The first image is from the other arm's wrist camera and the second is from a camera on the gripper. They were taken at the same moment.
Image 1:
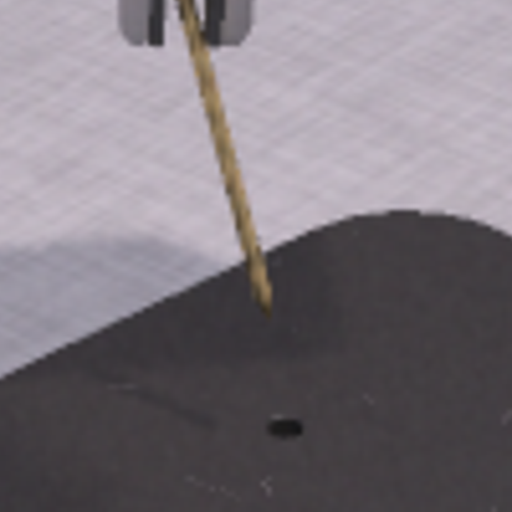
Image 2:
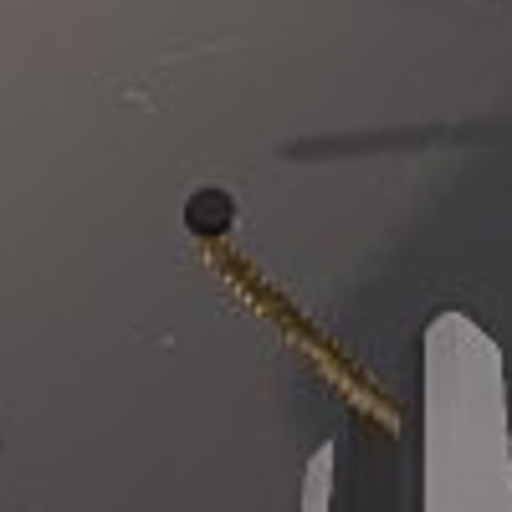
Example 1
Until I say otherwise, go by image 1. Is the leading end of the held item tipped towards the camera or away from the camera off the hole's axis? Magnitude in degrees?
17° towards
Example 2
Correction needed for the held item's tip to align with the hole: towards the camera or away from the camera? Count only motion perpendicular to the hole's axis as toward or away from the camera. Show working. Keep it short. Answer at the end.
Image 1: leading end at [269, 320], hole at [285, 427]
Image 2: leading end at [202, 238], hole at [210, 213]
Let g be the gap along the axis, d the offset away from image 1's camera, and s the offset to the right in image 1
s ≈ -1.7 mm
In image 1 it looks 12.2 mm out along the axis: 0.8 g + 0.6 d = 12.2
In image 2 it looks -0.5 mm across the axis (right is positive): 0.69 d - 0.72 s = -0.5
Solving: g = 17.1 mm, d = -2.5 mm
Final answer: Away
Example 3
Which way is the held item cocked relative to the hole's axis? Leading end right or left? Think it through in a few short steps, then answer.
Leading end at [269, 320]
30 mm back along its center line: [204, 71]
If it were straight, that would be at [265, 90]
The difference has a component of 62.0 px left
At about 9.24 px/mm, that's 62.0 / 9.24 = 6.7 mm
Its back end leans asin(6.7 / 30) = 13° that way, so its leading end points right
Final answer: Right
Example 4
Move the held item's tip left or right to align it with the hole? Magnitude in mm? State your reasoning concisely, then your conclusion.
Leading end at [269, 320], hole at [285, 427]
Gap along the axis ≈ 17.2 mm
Pushed straight in, it lands at [272, 440]
Its miss has a component of 14.0 px left
Scale that way ≈ 8.41 px/mm
Offset = 14.0 / 8.41 = 1.7 mm
Final answer: 1.7 mm right
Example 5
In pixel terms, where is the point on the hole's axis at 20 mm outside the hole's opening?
[283, 287]
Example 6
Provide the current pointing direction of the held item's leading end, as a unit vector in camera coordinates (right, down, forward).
[0.24, 0.86, 0.46]
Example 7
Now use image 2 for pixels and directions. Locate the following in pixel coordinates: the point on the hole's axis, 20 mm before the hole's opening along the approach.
[207, 287]
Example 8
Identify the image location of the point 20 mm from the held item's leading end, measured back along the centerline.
[300, 331]
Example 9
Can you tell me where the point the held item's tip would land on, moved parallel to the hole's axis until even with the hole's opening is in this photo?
[205, 179]
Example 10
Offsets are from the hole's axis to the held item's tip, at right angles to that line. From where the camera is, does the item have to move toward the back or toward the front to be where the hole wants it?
back
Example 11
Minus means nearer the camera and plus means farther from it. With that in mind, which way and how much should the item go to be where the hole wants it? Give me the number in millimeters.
+3.0 mm
